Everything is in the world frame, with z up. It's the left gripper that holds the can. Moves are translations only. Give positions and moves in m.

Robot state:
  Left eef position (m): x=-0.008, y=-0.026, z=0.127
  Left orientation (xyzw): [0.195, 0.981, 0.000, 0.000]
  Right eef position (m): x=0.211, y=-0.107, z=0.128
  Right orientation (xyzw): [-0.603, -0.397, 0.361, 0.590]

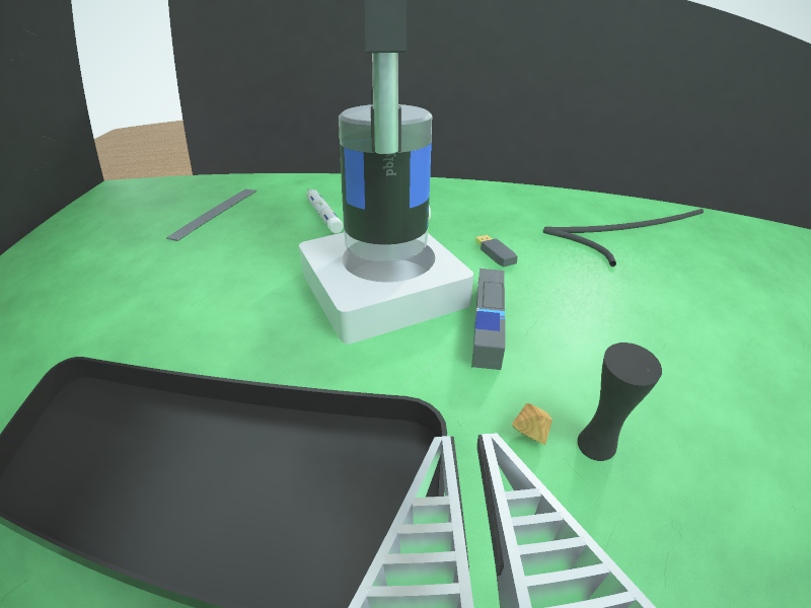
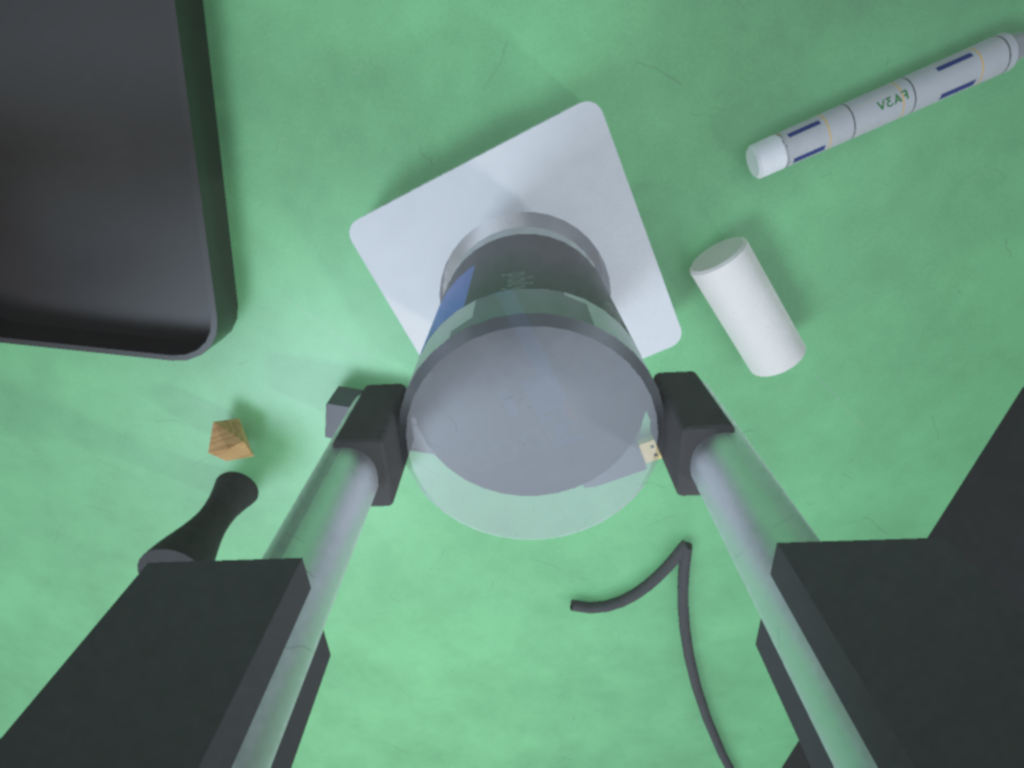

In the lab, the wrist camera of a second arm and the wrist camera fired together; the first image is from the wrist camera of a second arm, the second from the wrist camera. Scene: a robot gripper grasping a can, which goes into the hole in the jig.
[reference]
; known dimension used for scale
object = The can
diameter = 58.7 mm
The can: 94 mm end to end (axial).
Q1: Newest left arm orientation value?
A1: [0.195, 0.981, 0.000, 0.000]
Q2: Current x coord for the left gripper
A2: -0.008
